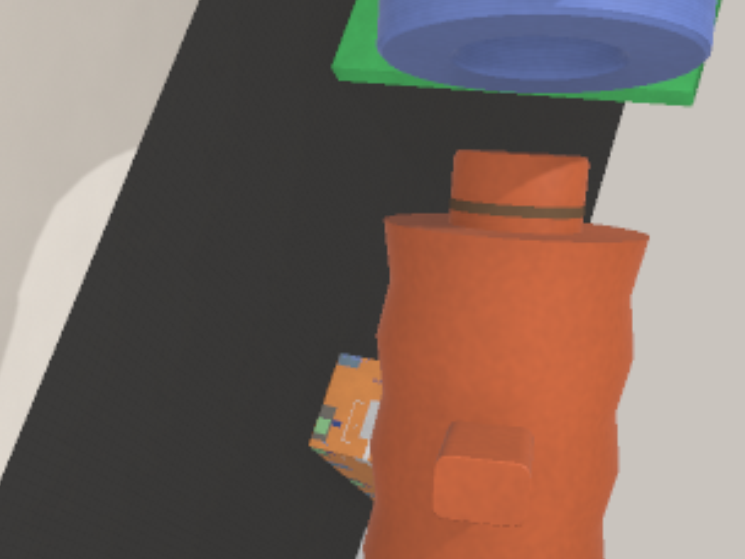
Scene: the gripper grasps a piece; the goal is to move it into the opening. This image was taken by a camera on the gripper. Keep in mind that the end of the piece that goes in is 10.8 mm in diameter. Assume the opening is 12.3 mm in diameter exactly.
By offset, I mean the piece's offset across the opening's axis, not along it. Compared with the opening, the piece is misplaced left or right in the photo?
Left
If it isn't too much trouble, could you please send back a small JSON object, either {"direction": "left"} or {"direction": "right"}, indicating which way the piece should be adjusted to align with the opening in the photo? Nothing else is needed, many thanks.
{"direction": "right"}
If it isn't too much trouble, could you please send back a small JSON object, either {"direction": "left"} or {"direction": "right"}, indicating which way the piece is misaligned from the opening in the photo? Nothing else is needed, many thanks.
{"direction": "left"}
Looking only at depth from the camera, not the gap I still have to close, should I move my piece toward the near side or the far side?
Toward the near side.
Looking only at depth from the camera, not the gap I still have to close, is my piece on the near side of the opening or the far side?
It's on the far side.
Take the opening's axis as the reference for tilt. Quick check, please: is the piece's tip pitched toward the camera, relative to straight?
Yes
